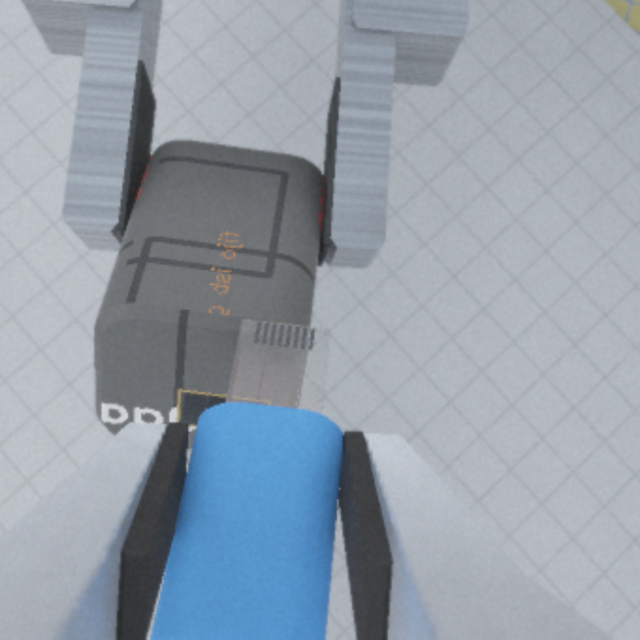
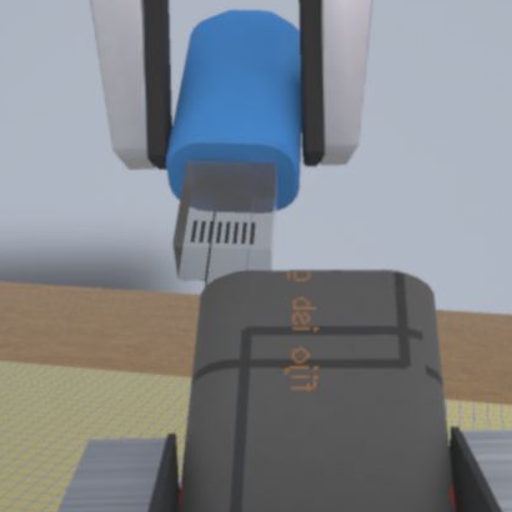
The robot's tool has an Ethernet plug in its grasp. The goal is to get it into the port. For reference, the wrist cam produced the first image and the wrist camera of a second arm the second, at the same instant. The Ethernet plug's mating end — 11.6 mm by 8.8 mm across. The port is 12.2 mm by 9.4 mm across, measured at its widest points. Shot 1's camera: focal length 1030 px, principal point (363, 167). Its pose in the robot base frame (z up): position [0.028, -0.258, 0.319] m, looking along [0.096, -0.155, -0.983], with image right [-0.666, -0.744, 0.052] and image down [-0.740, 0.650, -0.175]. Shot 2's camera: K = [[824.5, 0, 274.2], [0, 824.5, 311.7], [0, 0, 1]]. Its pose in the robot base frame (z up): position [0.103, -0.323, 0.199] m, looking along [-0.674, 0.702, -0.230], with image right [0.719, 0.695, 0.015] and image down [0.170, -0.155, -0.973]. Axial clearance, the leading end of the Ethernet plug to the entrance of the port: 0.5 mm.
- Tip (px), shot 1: (285, 338)
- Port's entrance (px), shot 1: (223, 413)
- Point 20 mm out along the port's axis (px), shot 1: (199, 540)
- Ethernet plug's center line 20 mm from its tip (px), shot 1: (265, 472)
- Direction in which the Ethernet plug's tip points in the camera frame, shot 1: [0.06, -0.66, 0.75]
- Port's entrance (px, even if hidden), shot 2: (288, 348)
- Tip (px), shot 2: (223, 265)
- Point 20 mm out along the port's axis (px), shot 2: (291, 236)
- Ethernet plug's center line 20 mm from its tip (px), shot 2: (236, 154)
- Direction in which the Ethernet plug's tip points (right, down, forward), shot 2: [-0.05, 0.78, -0.62]
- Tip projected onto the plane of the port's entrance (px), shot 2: (222, 268)
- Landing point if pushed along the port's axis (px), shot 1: (286, 336)
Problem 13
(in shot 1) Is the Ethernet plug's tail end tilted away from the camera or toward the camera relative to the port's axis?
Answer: Away
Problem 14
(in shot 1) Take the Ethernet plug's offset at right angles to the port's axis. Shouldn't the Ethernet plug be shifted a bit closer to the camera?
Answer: No
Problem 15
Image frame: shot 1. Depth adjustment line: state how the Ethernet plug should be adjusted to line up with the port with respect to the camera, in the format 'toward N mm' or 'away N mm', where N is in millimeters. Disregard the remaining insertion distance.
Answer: away 17.9 mm
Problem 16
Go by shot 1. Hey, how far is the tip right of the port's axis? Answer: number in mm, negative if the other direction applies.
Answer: 6.8
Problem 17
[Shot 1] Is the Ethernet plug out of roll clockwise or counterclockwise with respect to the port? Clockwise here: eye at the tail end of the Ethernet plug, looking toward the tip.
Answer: Counterclockwise
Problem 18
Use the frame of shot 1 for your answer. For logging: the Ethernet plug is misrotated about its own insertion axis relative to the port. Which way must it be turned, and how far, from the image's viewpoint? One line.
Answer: clockwise 3 degrees
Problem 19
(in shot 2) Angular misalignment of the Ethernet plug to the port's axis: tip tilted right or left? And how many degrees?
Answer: Left, 1 degree
